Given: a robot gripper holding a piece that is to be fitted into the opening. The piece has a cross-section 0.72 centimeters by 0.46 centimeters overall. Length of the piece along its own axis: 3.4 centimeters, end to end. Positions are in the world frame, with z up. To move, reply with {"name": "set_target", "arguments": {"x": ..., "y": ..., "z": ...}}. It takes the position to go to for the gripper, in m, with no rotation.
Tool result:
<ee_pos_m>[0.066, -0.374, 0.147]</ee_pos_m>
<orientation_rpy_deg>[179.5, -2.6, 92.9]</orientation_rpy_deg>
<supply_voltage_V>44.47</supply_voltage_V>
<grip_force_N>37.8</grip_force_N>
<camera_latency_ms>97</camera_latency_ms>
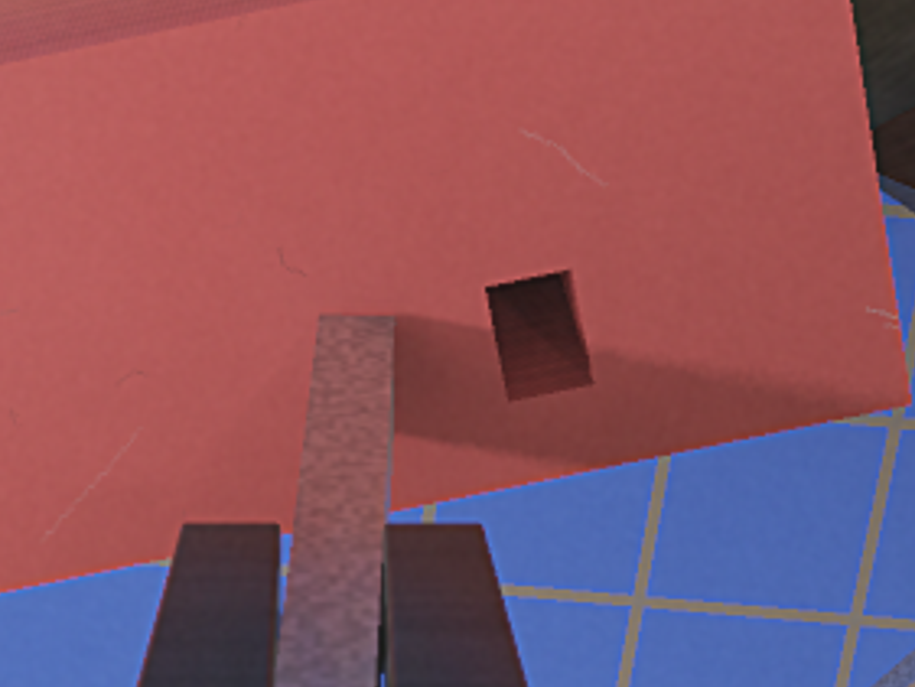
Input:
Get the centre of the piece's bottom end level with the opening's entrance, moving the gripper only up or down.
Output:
{"name": "set_target", "arguments": {"x": 0.066, "y": -0.374, "z": 0.147}}
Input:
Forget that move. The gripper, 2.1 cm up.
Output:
{"name": "set_target", "arguments": {"x": 0.066, "y": -0.374, "z": 0.168}}
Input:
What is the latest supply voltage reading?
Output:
44.47 V
